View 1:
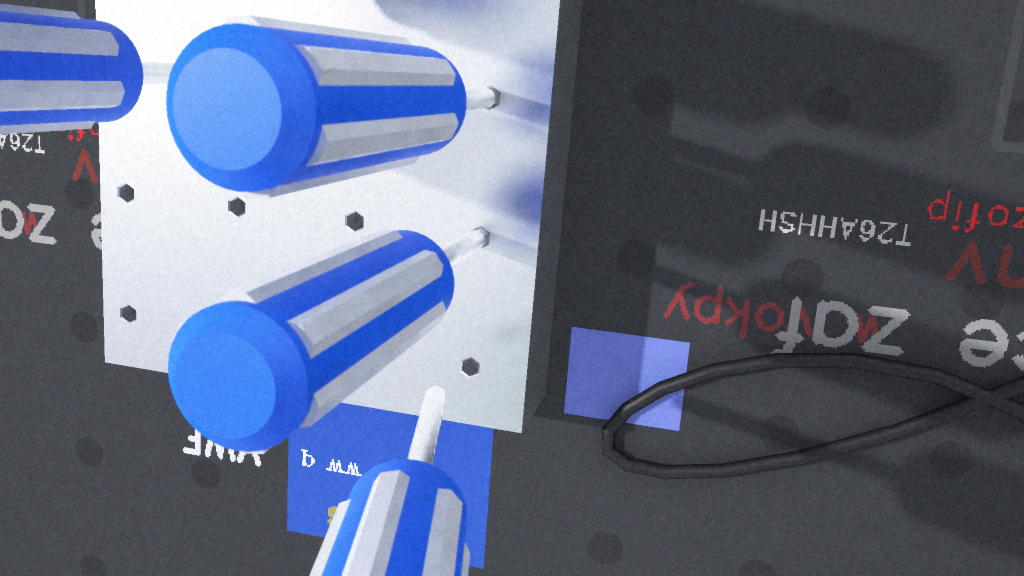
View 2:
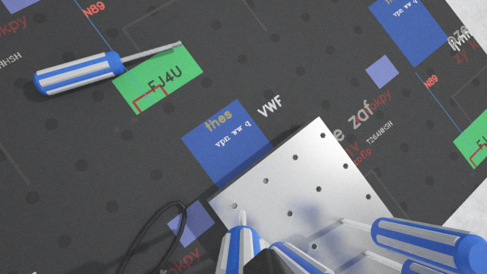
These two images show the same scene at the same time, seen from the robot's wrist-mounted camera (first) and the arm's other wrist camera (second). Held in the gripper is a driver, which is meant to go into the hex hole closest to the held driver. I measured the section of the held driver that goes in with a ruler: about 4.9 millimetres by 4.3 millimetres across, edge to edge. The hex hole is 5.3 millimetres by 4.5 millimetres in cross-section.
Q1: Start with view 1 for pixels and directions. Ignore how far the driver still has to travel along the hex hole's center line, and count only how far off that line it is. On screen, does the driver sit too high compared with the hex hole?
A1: Yes
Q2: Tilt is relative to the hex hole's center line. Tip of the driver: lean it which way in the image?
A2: Right
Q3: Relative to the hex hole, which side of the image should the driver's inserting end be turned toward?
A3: Right
